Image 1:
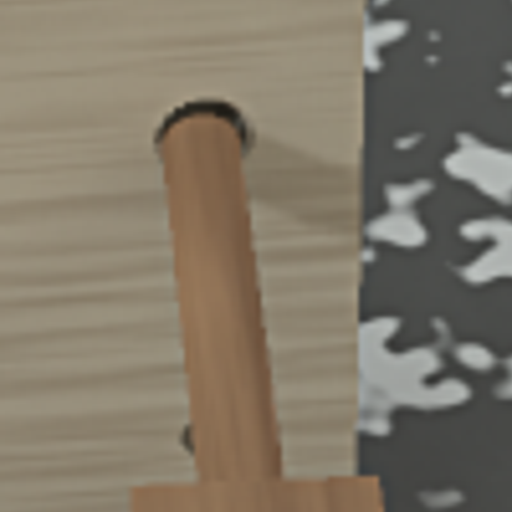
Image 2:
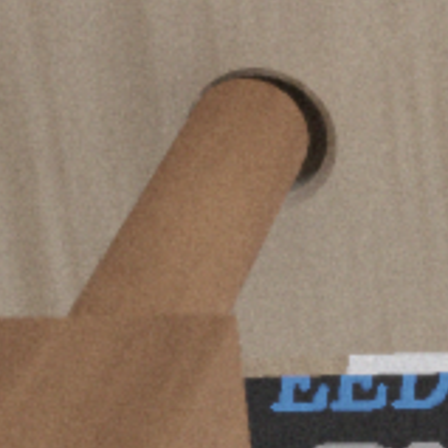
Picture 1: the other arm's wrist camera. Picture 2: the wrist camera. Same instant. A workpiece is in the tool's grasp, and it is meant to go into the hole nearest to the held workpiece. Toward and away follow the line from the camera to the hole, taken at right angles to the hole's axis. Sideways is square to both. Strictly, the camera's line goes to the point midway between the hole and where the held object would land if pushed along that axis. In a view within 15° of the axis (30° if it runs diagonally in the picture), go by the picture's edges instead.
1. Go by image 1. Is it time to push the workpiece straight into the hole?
Yes. It's lined up and straight, so slide it straight in.
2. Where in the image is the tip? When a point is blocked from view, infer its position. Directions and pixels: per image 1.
(200, 146)
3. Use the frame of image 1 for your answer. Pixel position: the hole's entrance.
(204, 137)
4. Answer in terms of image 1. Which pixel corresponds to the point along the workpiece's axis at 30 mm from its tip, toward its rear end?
(237, 448)
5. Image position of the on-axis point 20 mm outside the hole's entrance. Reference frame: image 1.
(235, 337)
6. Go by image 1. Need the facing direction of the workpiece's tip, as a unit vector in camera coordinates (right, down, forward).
[-0.03, -0.62, 0.78]
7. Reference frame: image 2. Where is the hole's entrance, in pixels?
(261, 140)
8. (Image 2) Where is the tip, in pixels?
(248, 135)
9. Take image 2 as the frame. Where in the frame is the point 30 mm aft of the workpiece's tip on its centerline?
(105, 396)
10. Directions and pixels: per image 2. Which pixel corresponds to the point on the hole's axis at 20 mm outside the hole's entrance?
(164, 311)
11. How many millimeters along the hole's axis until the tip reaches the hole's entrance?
0.2 mm
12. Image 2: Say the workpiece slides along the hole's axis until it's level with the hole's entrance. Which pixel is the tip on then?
(249, 133)
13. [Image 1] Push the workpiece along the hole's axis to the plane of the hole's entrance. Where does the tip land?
(200, 143)
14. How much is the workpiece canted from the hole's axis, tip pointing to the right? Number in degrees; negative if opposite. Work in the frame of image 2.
-0.5
